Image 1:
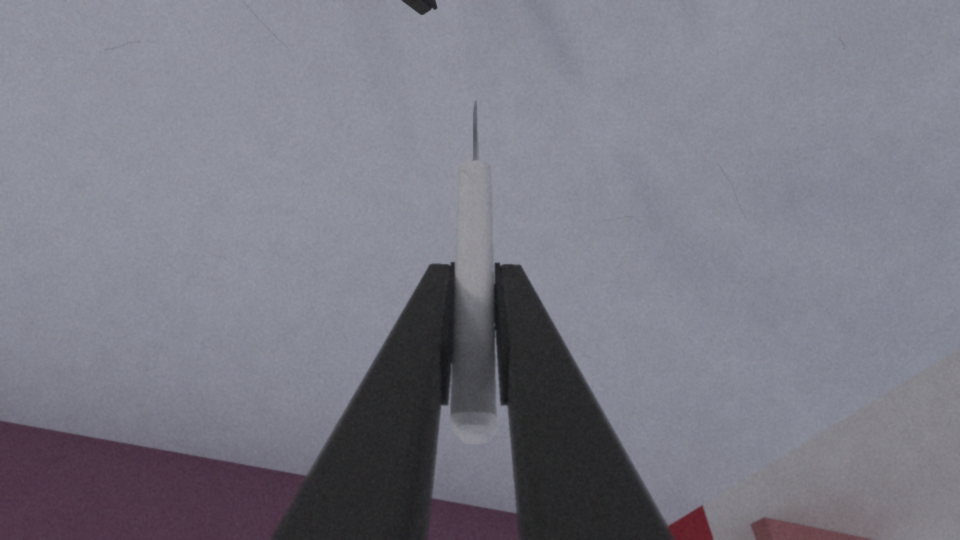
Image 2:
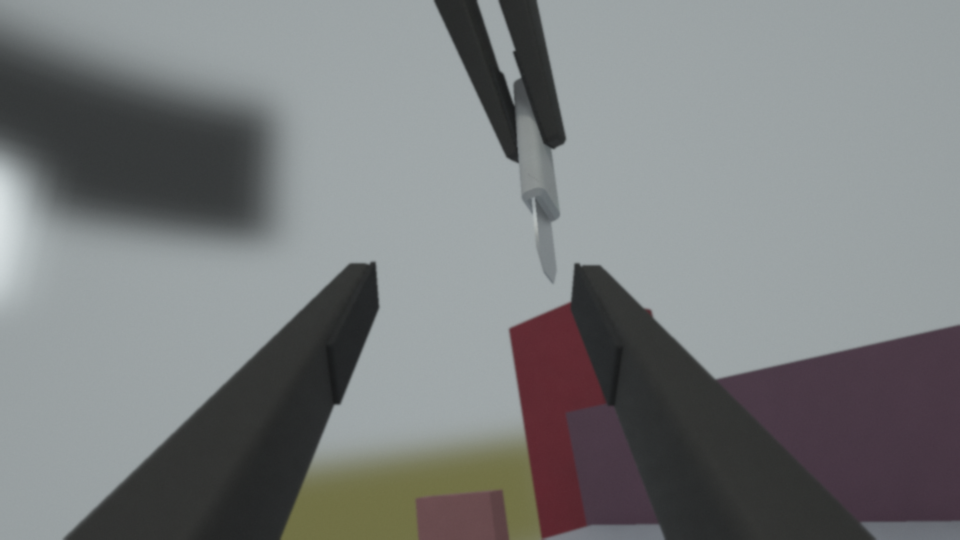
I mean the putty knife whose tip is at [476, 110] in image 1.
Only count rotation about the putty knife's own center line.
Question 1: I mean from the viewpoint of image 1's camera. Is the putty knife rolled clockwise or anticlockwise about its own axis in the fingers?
Anticlockwise
